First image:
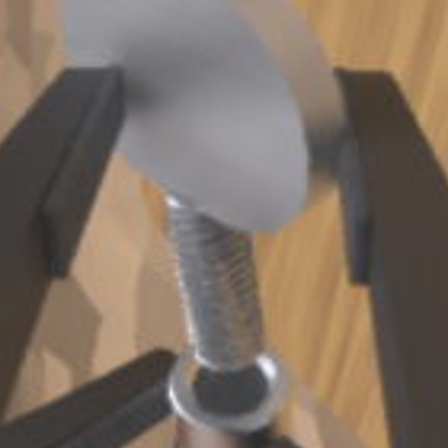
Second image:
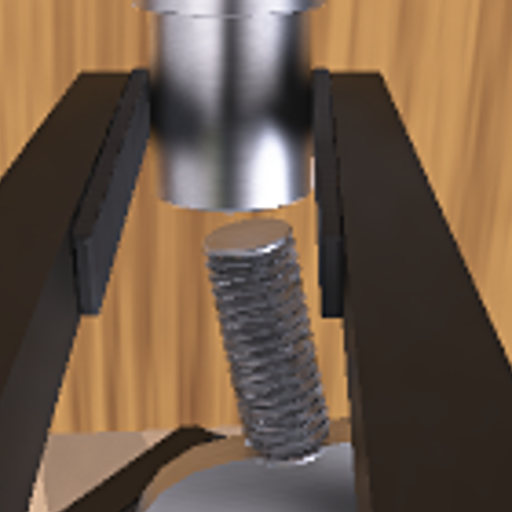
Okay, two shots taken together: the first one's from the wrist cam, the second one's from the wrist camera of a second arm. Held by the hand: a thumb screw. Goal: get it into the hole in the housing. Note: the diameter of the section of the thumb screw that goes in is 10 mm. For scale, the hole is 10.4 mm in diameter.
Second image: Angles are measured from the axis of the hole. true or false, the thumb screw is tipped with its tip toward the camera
true
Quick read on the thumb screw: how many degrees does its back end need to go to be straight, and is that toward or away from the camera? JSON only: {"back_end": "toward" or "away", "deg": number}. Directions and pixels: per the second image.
{"back_end": "toward", "deg": 3}
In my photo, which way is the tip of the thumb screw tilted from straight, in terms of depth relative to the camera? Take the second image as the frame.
Toward the camera
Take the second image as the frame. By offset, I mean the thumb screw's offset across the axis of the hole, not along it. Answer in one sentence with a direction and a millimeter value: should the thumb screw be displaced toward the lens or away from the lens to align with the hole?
It should be displaced 1 mm toward the lens.
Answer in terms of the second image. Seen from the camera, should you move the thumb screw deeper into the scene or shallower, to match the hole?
Shallower
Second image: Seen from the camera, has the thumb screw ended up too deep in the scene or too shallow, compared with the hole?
Too deep
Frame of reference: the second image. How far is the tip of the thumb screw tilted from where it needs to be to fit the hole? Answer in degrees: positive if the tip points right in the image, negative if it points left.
-9°
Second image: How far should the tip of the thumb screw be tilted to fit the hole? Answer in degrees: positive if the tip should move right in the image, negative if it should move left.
+9°
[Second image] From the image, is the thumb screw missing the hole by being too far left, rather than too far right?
No
